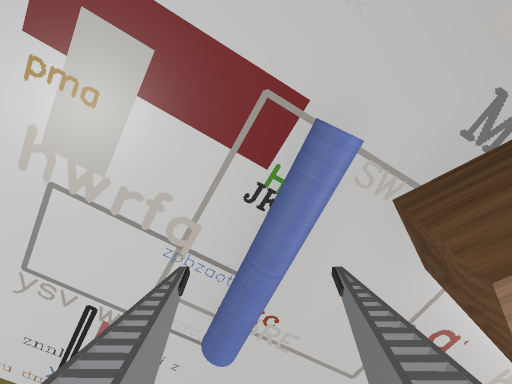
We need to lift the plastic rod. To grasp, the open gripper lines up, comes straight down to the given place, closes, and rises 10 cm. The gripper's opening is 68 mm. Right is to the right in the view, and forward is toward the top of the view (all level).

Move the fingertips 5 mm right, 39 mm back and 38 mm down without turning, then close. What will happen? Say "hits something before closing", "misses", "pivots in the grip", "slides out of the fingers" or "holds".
holds
